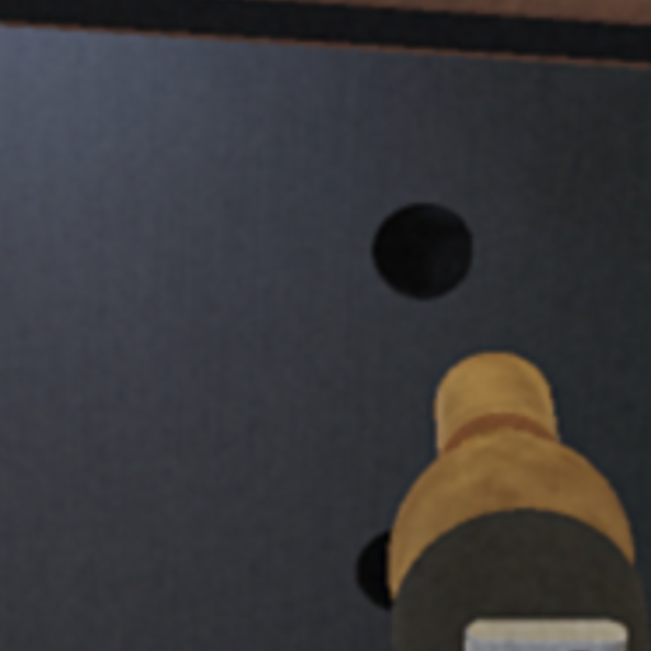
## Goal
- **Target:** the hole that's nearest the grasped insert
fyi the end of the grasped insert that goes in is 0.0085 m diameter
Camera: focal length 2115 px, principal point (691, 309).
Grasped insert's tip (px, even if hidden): (492, 398)
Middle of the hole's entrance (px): (423, 251)
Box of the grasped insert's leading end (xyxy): [443, 354, 541, 442]
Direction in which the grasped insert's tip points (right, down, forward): [-0.14, -0.38, 0.91]
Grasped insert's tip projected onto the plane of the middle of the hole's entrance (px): (471, 240)
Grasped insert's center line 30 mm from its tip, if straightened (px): (518, 589)
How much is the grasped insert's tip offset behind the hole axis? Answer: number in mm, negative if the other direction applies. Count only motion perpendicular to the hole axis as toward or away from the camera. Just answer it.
-0.7
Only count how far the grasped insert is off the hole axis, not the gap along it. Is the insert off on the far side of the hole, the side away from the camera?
No
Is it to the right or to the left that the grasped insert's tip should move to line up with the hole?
Left
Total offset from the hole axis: 4.4 mm
